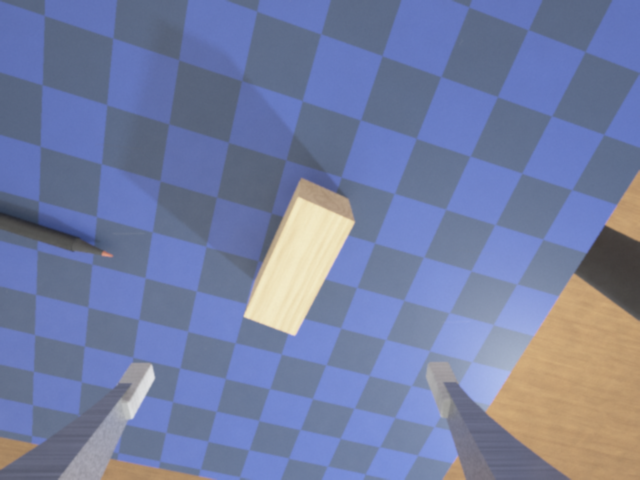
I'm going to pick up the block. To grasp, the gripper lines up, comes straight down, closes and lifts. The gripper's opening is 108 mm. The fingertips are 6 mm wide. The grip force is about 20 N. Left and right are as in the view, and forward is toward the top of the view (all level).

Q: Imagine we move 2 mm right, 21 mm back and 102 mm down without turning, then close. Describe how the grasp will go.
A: It's held firmly, and lifts cleanly.

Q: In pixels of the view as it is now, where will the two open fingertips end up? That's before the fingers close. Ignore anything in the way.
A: (222, 288) and (384, 288)

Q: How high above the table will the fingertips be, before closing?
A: 22 mm
